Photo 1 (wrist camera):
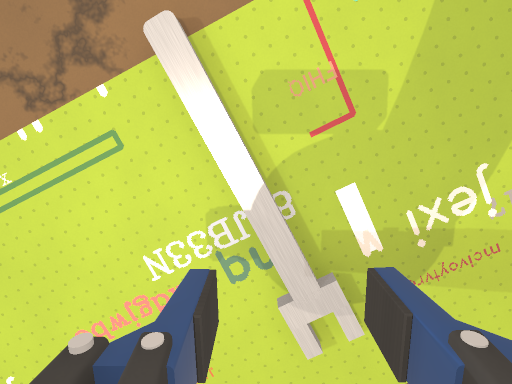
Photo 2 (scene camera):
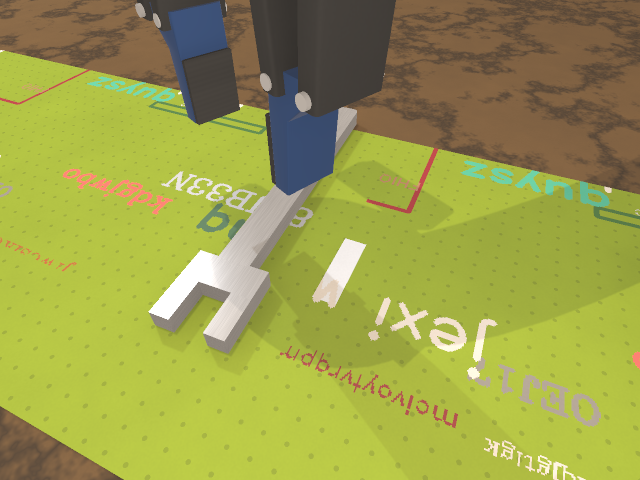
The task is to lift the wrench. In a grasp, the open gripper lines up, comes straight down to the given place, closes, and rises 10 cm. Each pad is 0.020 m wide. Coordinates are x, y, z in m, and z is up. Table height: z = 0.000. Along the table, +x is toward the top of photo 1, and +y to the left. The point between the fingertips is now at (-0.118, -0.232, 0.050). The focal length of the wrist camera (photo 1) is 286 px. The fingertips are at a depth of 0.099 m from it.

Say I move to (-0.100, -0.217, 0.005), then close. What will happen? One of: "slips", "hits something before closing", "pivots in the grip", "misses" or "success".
success

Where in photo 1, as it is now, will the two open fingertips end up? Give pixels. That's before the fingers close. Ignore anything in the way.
(200, 212) and (304, 210)

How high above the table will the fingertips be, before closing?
0.005 m
